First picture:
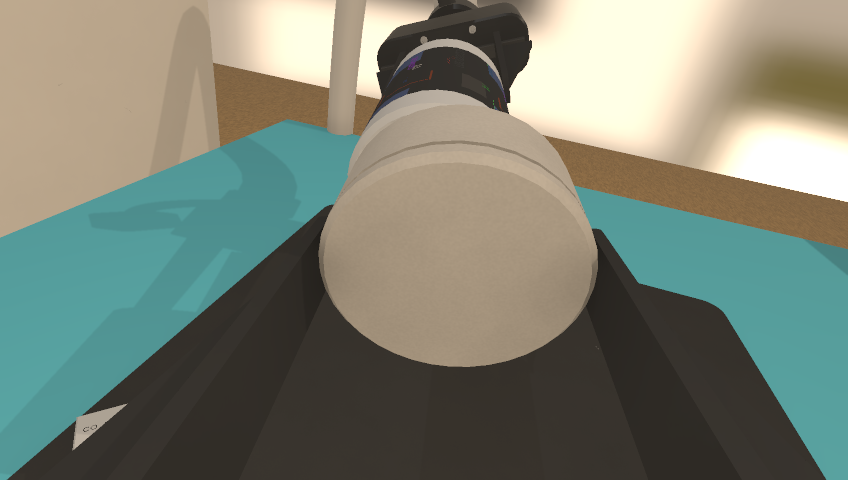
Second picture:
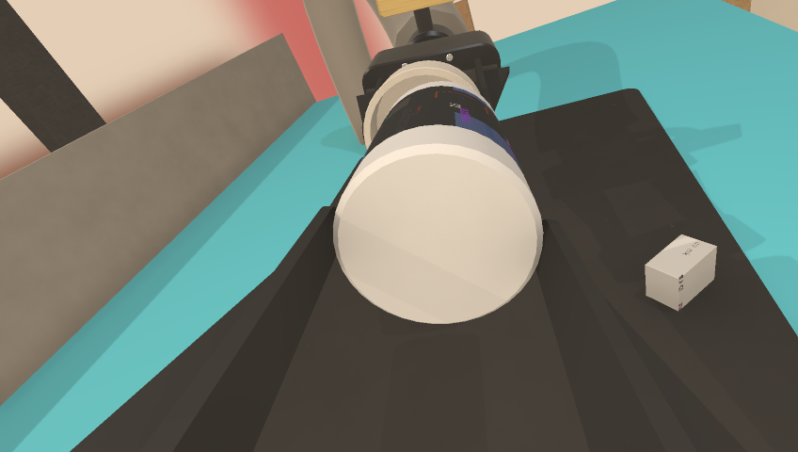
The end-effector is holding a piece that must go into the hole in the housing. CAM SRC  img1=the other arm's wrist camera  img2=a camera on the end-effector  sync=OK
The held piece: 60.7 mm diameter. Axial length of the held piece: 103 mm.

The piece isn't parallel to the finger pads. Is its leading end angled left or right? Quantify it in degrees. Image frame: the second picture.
0°
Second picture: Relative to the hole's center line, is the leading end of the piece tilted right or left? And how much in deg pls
0°
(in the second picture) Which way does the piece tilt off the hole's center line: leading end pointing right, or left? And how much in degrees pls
0°
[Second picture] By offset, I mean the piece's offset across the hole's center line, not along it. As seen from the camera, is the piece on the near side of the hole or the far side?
near
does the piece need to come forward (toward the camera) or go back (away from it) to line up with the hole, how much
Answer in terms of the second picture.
back, 1.1 mm
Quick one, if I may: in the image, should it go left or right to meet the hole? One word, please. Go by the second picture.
left
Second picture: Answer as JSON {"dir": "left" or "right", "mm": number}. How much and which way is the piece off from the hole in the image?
{"dir": "right", "mm": 8.4}
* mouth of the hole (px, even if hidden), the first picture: (456, 215)
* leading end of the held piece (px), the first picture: (433, 193)
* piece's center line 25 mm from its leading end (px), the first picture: (437, 161)
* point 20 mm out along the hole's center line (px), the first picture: (458, 184)
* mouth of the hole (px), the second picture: (425, 134)
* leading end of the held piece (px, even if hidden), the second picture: (440, 142)
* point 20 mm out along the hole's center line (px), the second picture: (423, 145)
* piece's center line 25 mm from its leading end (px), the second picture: (439, 158)
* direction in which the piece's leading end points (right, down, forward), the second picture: [0.11, -0.48, 0.87]
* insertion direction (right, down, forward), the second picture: [0.11, -0.48, 0.87]
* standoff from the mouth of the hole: 1.56 cm
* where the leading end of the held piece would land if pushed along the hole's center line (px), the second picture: (440, 134)
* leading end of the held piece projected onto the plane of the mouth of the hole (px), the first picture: (430, 217)
